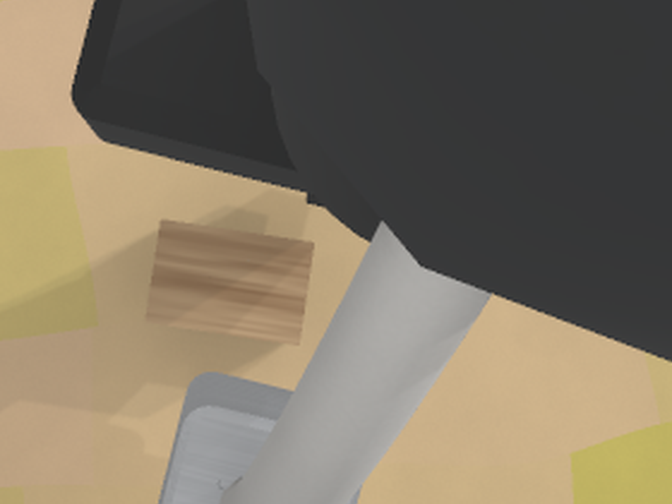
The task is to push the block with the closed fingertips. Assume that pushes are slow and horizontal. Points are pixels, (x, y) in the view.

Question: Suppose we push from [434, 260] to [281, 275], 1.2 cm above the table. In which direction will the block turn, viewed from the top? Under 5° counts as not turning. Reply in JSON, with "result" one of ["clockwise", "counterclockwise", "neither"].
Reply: {"result": "neither"}
